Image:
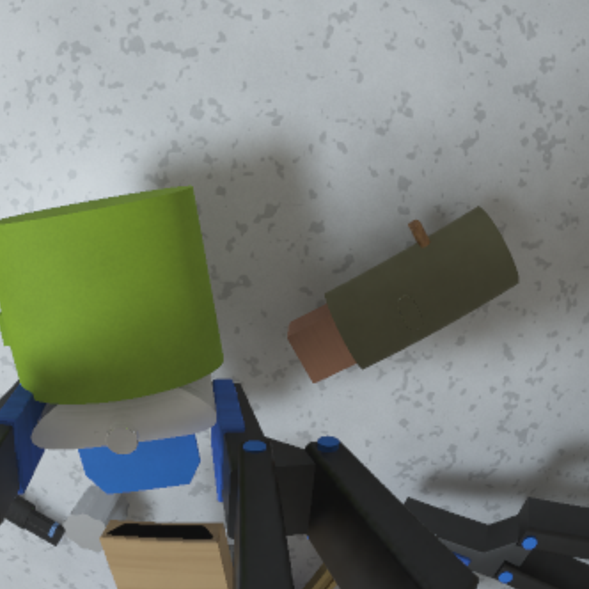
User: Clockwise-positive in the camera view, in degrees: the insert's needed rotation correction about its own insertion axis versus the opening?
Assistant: 14.3°
